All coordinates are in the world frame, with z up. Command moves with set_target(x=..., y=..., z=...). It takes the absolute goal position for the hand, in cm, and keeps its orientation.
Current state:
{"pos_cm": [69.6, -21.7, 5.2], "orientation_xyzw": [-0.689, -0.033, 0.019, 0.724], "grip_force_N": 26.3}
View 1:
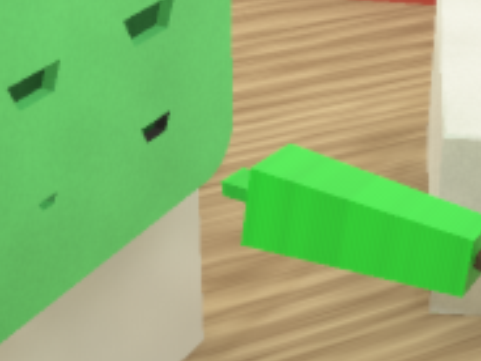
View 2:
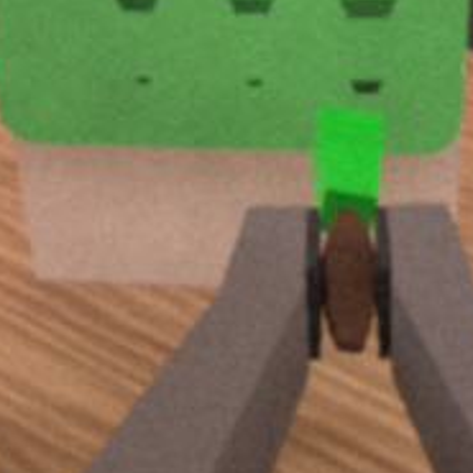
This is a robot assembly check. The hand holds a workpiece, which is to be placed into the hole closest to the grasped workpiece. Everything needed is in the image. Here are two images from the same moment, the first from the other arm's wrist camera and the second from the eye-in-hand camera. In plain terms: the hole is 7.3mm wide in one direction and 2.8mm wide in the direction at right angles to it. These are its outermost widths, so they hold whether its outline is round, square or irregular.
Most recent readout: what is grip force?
26.3 N
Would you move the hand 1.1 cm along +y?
set_target(x=69.6, y=-20.6, z=5.2)
